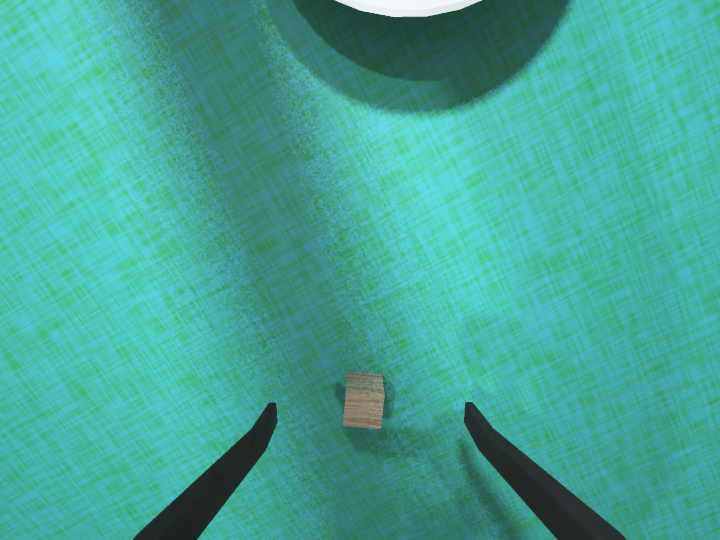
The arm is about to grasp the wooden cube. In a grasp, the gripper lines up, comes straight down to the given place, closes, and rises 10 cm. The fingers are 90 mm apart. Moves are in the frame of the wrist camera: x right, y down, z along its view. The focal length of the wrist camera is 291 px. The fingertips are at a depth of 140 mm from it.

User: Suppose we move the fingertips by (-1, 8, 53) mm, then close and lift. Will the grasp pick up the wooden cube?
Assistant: Yes.
